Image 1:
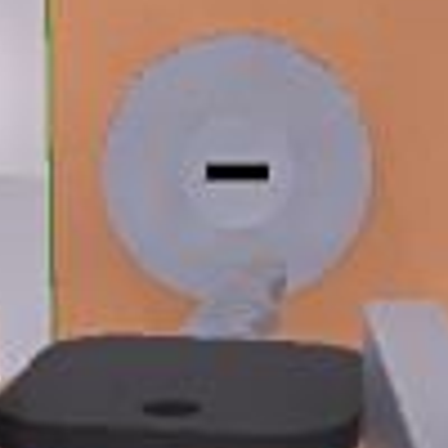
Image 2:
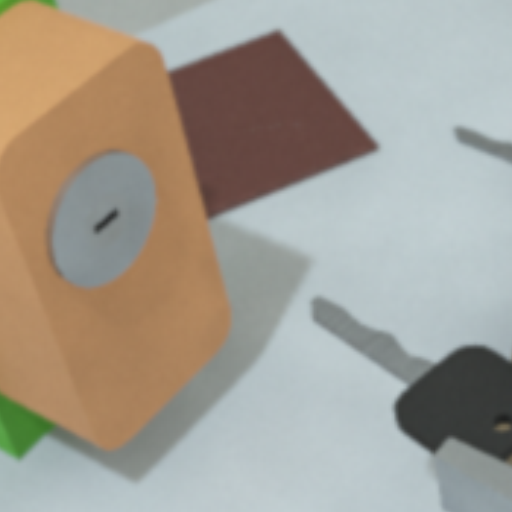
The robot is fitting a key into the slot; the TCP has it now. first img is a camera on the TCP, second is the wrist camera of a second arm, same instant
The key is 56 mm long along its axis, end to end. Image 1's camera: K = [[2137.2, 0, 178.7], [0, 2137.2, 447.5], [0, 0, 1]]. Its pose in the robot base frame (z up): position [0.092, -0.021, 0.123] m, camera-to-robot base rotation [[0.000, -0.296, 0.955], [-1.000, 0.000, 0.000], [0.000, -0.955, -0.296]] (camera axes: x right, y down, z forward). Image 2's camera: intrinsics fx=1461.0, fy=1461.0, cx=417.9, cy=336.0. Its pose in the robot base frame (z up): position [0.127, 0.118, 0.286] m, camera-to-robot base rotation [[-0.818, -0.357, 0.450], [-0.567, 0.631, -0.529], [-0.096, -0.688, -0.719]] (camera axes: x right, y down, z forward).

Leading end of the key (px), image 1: x=274, y=267
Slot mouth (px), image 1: x=236, y=172
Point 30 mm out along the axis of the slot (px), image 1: x=244, y=224
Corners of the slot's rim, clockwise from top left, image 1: x=205, y=162, x=268, y=162, x=268, y=182, x=204, y=182
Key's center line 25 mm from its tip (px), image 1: x=231, y=335
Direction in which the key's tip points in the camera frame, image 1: [0.18, -0.29, 0.94]
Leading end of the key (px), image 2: x=315, y=301
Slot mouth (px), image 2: x=106, y=221
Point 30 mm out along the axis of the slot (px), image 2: x=210, y=267
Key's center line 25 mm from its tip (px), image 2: x=402, y=359
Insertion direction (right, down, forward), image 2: [-0.82, -0.36, 0.45]
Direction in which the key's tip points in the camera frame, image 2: [-0.71, -0.46, 0.54]
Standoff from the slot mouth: 57 mm
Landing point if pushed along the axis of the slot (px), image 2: x=110, y=211
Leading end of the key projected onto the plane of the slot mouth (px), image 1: x=253, y=160
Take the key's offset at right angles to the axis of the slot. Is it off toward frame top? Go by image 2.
Yes
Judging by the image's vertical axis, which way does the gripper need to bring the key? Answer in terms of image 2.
Down
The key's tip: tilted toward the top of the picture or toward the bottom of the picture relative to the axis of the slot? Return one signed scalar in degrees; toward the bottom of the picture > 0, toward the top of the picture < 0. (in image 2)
-8
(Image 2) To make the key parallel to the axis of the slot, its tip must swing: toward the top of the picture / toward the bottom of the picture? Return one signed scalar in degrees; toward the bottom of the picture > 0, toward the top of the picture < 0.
+8
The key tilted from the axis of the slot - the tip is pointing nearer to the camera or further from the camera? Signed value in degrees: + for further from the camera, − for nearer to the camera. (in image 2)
+6
